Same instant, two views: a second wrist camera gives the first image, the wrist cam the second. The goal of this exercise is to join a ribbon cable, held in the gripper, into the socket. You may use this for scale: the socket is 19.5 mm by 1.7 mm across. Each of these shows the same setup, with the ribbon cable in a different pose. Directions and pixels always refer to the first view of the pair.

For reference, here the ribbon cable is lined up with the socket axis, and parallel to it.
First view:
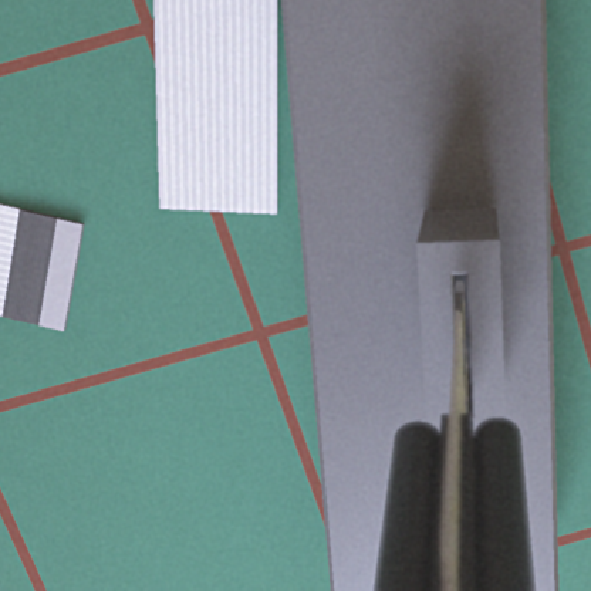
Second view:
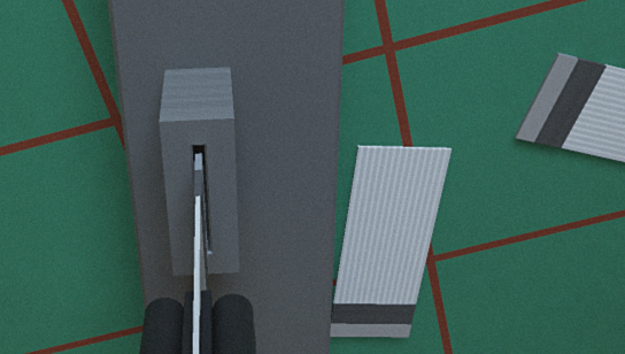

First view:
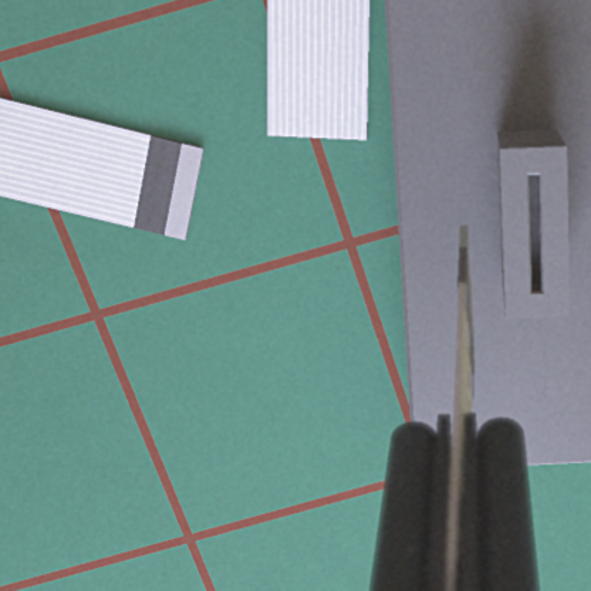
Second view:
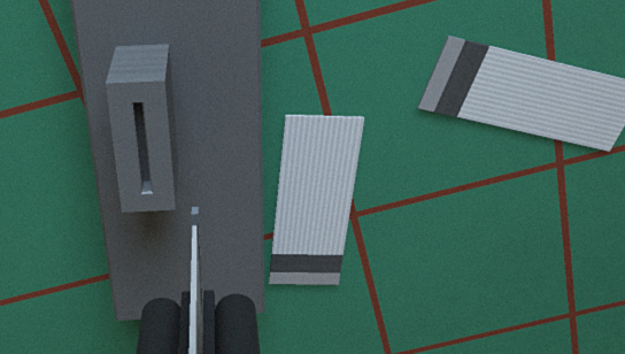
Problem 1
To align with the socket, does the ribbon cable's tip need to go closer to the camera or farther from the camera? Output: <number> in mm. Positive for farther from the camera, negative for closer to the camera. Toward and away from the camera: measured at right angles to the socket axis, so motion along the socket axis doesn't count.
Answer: 3.7
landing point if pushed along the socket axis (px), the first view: (469, 220)
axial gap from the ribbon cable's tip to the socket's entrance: 29.8 mm
